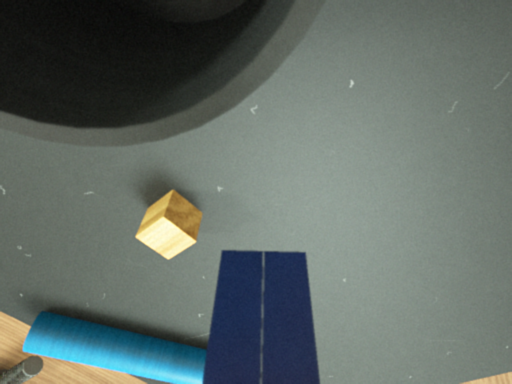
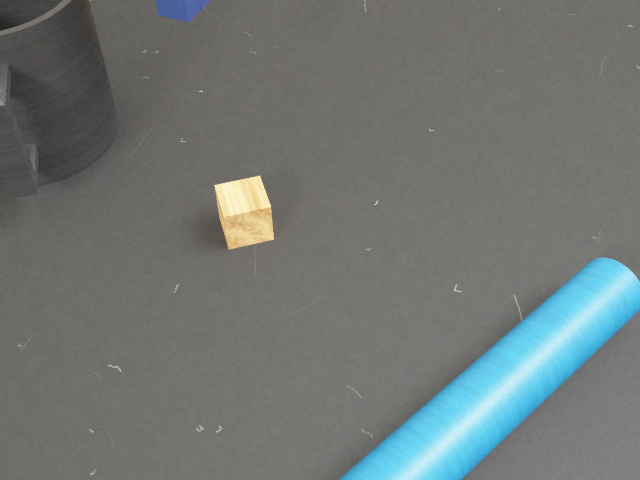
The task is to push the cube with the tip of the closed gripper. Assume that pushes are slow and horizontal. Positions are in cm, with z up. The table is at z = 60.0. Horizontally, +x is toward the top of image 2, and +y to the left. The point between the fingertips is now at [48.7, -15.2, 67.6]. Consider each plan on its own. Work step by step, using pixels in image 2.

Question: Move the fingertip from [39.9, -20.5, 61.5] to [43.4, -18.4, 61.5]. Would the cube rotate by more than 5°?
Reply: Center of mass: [244, 212]
Path: [309, 247] to [261, 189]
Looking along the push, its line passes 1.1 cm right of the center of mass.
Pushing on the right turns it counterclockwise.
Answer: Yes

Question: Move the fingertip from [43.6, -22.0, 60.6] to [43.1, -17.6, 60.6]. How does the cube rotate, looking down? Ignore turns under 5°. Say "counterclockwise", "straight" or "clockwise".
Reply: Center of mass: [244, 212]
Path: [342, 200] to [245, 210]
Looking along the push, its line passes 0.6 cm right of the center of mass.
Pushing on the right turns it counterclockwise.
Answer: counterclockwise
